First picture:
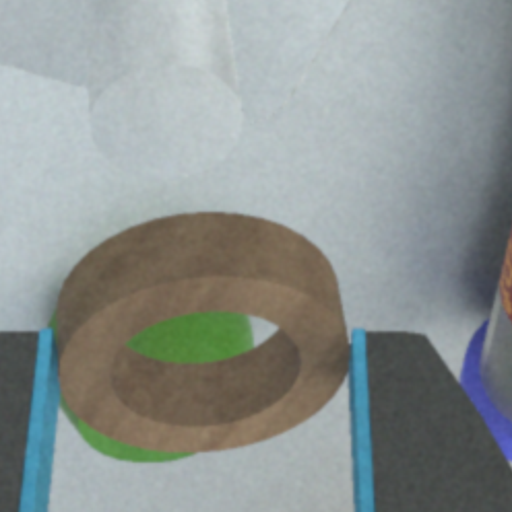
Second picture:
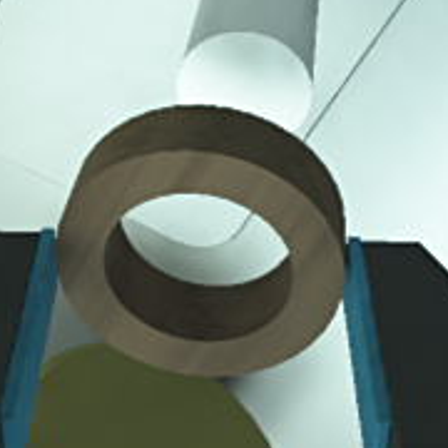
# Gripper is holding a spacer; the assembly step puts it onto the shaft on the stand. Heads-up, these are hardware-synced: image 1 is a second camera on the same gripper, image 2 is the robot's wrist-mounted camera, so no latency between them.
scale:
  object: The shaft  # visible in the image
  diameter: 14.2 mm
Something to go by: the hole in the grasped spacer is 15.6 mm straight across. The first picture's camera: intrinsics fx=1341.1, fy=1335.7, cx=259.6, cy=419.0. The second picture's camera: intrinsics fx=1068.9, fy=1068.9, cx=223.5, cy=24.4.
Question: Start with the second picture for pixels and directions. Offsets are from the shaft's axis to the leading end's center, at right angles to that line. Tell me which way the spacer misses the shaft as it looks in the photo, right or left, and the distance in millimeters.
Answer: Left, 1.1 millimeters
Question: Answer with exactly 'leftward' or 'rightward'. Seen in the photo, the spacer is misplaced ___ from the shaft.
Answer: leftward
